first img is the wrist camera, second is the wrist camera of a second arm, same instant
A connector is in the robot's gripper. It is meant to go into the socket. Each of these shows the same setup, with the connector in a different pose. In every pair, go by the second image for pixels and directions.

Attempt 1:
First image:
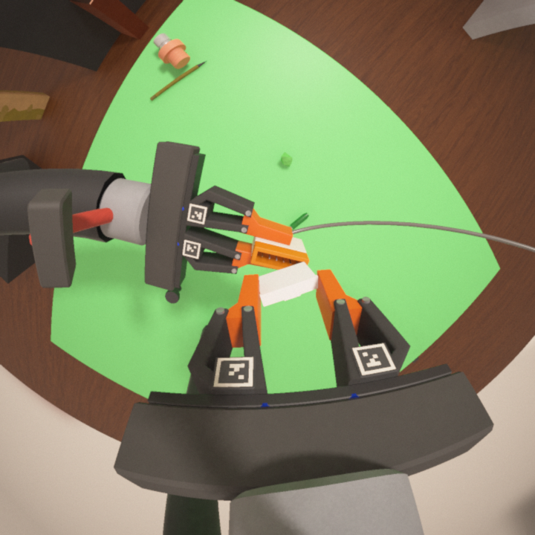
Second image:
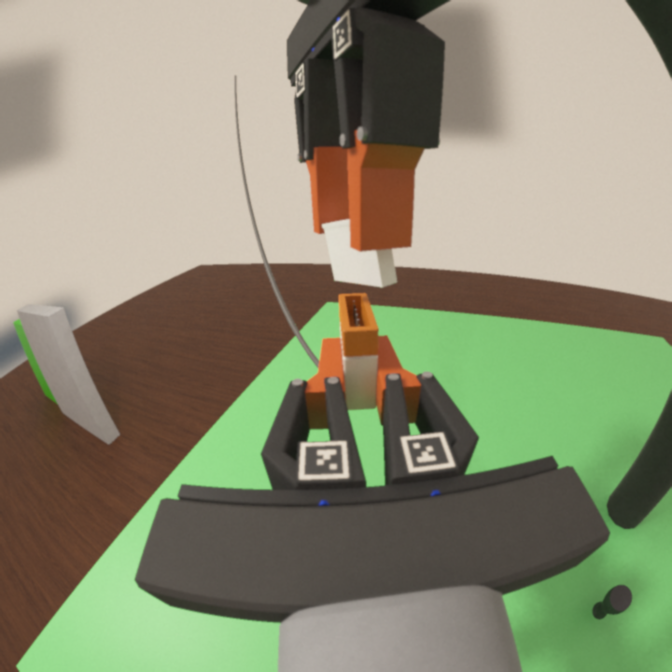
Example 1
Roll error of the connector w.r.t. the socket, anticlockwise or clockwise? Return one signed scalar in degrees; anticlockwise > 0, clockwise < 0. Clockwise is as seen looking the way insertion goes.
+31
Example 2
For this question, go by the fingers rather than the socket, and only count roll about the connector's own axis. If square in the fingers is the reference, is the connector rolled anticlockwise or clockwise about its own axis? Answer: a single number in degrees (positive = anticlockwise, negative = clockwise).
+12
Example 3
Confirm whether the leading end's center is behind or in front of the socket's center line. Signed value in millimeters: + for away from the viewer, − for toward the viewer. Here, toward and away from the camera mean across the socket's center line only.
+1.4
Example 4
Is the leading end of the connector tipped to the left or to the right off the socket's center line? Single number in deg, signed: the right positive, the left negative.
+9
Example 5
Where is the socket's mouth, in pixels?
(356, 309)
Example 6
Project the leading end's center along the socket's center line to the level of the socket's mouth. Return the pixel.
(363, 308)
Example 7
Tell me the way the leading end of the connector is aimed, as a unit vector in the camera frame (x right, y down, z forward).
[0.19, 0.91, 0.36]

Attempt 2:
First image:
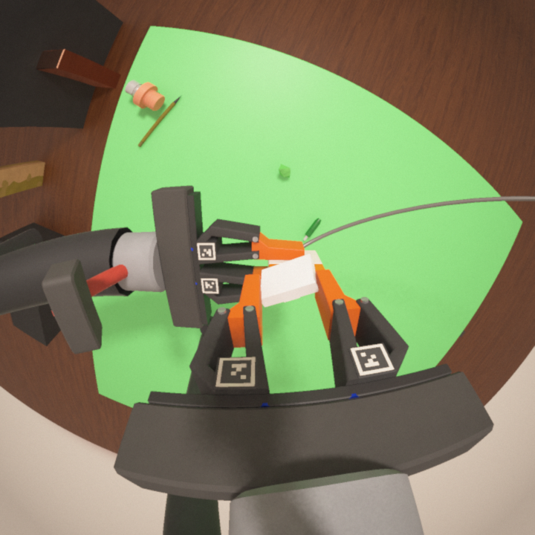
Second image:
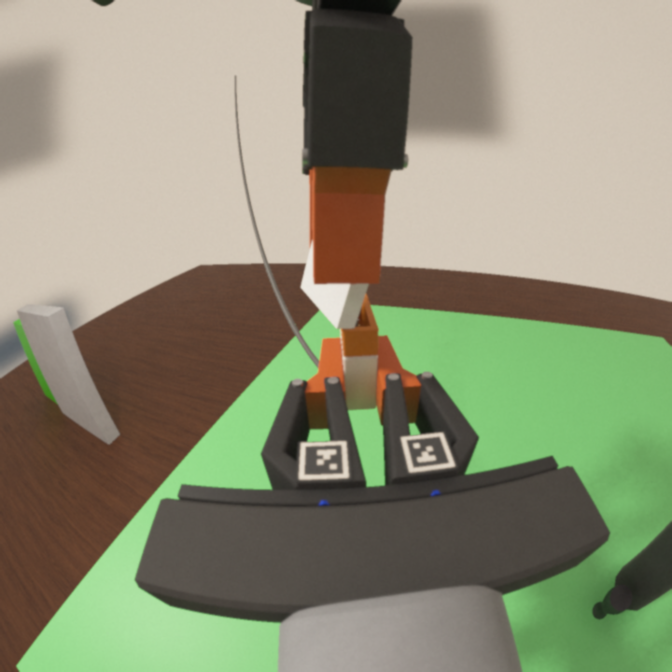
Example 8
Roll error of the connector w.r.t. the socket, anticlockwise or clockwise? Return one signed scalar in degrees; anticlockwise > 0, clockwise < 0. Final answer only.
+26
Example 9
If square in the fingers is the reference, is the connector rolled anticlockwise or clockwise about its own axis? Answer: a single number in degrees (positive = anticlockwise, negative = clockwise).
+23
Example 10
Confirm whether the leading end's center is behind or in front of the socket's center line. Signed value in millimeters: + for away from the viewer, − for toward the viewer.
-10.0
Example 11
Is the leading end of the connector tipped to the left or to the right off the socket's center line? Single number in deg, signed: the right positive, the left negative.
-17
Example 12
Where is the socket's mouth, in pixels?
(356, 309)
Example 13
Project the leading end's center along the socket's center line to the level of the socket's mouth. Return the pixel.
(325, 318)
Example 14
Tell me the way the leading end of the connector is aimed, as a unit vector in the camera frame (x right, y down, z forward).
[-0.26, 0.84, 0.48]

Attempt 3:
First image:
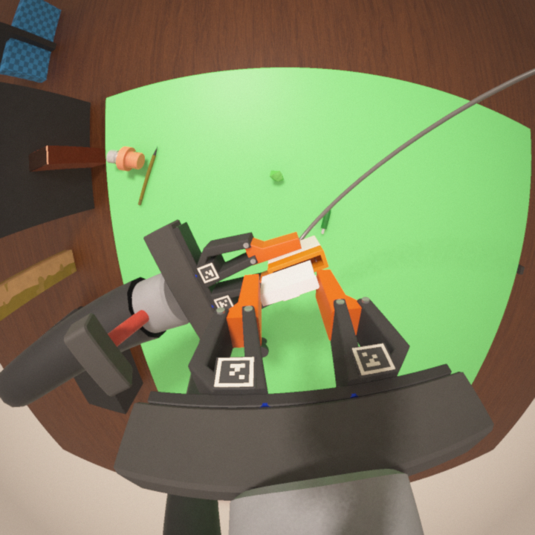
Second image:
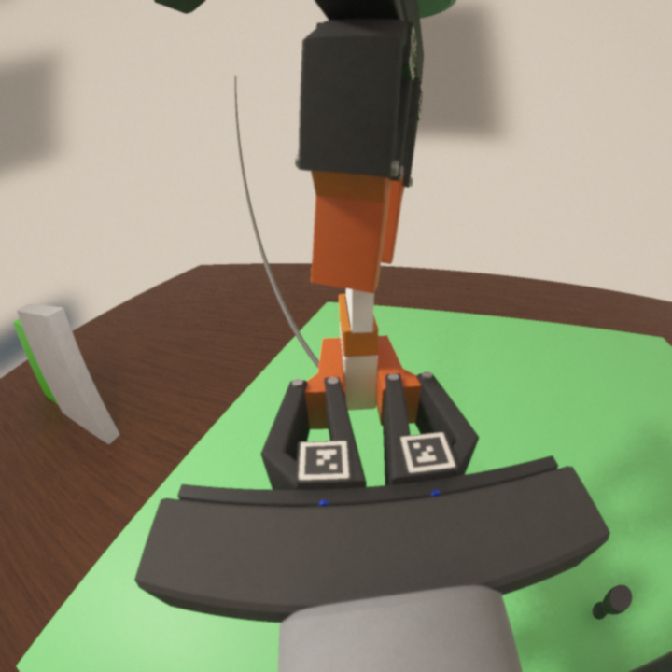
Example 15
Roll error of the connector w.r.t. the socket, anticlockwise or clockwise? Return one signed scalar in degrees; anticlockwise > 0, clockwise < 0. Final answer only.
0
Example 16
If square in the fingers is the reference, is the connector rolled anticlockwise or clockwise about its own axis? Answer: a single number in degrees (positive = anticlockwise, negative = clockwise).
+18
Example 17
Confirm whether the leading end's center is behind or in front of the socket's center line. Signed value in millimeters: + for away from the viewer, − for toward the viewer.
-8.9
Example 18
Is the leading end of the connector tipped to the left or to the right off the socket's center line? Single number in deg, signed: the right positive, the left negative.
-1
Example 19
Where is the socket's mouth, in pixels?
(356, 309)
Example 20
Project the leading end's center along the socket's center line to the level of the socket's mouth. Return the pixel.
(358, 316)
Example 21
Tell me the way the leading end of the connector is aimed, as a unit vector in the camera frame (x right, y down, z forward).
[0.02, 0.88, 0.48]

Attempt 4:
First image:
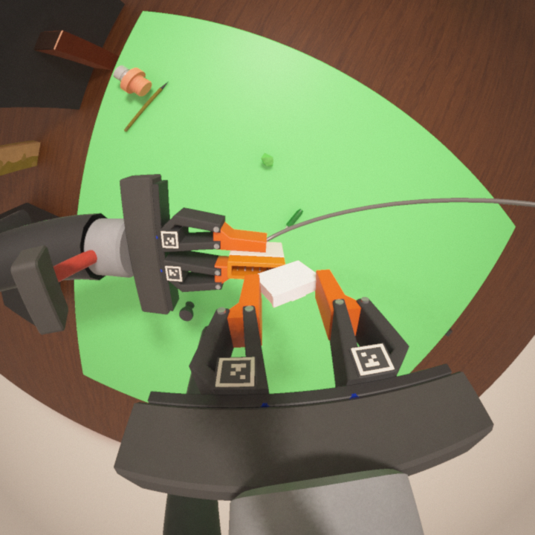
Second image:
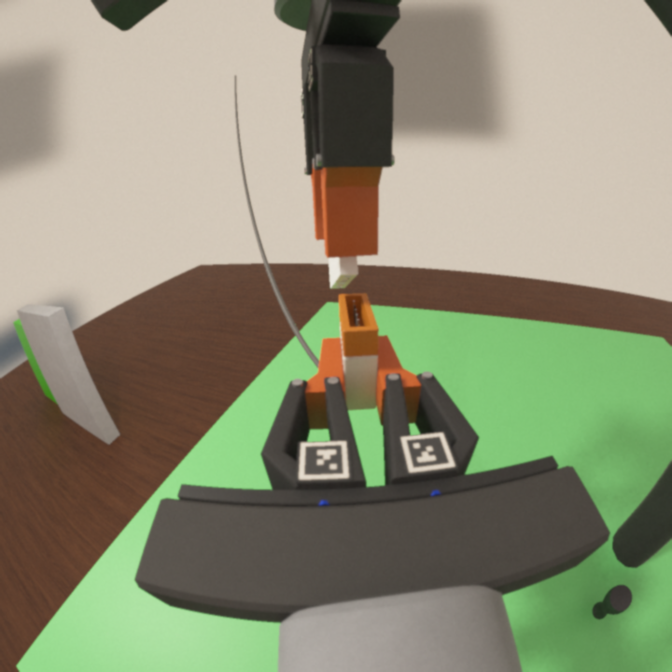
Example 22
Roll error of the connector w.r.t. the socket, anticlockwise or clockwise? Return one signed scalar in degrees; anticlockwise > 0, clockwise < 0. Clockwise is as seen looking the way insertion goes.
+7
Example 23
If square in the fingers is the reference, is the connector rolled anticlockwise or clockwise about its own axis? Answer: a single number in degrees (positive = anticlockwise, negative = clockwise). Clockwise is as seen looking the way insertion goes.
-1
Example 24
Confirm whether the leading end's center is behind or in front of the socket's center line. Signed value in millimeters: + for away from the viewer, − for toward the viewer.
+15.2
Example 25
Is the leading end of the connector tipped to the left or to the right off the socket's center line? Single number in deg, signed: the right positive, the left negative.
+3
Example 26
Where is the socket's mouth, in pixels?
(356, 309)
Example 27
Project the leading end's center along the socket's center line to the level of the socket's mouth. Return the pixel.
(343, 298)
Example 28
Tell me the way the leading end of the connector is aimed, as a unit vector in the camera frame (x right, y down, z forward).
[0.06, 1.00, 0.00]
